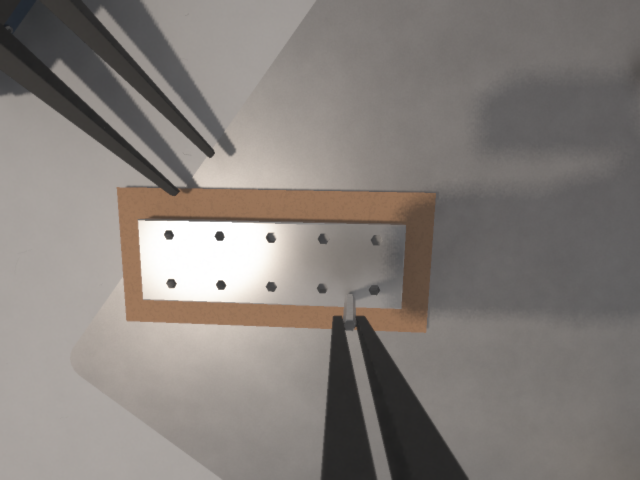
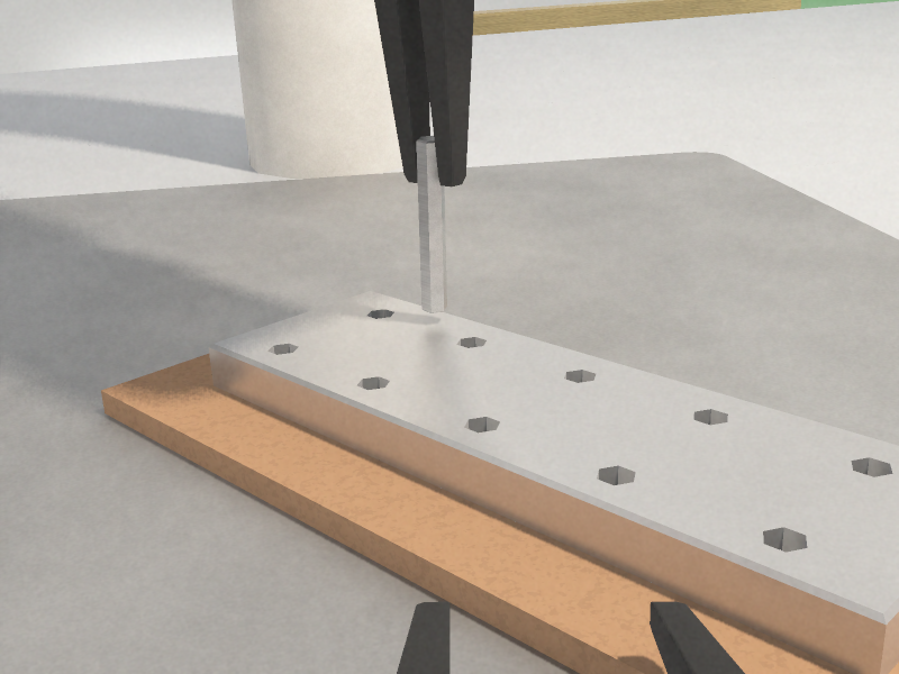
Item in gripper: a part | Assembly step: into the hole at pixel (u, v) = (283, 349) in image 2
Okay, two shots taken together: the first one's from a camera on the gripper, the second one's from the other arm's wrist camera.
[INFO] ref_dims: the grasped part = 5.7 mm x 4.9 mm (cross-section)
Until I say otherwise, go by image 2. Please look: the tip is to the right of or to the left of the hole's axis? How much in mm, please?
32 mm right

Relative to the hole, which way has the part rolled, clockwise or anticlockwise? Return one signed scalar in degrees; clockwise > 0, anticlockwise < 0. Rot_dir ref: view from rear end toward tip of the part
-1

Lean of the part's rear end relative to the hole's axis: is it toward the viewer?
Yes

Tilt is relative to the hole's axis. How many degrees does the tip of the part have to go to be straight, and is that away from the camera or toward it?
4°, toward the camera

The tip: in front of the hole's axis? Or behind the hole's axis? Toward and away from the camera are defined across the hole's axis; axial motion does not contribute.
Behind

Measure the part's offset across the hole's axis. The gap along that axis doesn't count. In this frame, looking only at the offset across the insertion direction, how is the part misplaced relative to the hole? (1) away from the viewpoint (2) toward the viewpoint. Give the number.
1

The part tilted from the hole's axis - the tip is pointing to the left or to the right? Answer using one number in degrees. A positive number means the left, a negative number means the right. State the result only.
1
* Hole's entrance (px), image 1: (376, 240)
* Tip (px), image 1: (349, 298)
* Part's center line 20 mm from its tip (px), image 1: (349, 311)
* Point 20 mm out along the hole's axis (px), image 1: (382, 246)
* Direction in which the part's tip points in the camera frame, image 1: [0.10, -0.10, 0.99]
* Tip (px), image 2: (434, 308)
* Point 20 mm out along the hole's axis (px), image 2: (273, 254)
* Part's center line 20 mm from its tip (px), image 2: (432, 219)
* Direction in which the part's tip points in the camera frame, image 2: [0.02, 0.91, 0.41]
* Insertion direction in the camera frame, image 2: [0.04, 0.93, 0.36]
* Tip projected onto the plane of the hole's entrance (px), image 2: (435, 321)
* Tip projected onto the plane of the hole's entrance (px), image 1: (349, 296)

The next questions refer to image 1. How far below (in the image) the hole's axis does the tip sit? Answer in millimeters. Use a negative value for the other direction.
31
